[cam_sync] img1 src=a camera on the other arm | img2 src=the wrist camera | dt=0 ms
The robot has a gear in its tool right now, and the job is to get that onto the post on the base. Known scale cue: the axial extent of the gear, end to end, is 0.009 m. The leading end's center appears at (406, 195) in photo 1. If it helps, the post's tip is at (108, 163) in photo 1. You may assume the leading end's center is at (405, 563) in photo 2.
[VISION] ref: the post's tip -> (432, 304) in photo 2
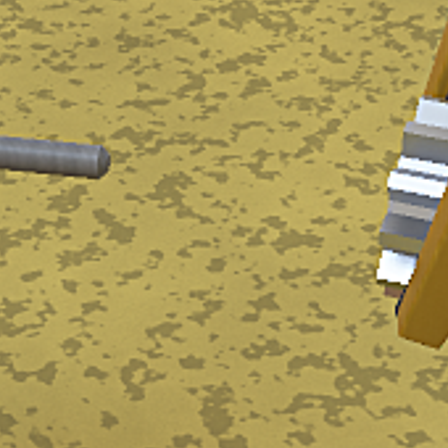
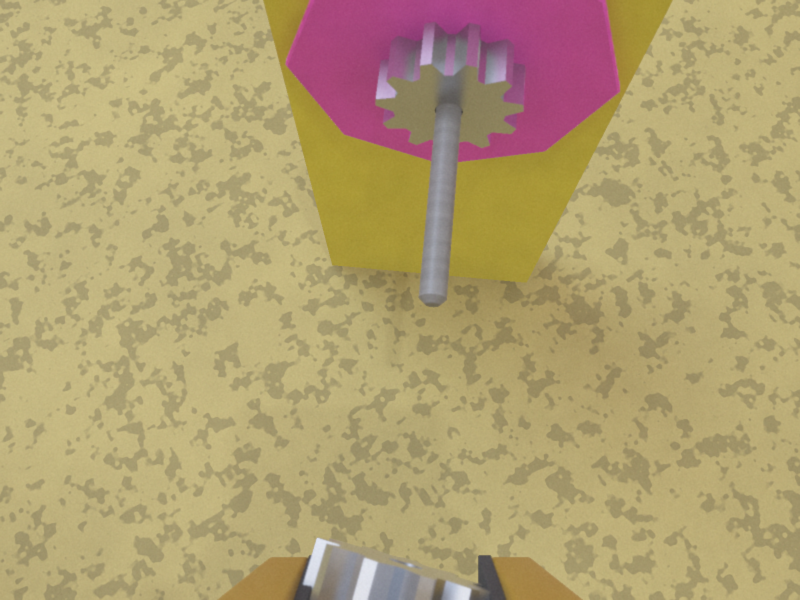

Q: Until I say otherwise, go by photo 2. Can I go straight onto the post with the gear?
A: Not yet. Swing the gear's back end 10° to the right, pivoting on its leading end. Shift the gear 1 mm to the right. Then guide it straight on.
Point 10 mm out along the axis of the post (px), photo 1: (175, 170)
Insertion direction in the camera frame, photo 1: [-0.96, -0.11, 0.25]
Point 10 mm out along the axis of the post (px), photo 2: (427, 359)
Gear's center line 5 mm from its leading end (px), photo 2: (396, 597)
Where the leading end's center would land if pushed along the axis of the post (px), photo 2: (428, 304)
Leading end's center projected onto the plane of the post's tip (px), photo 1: (107, 165)
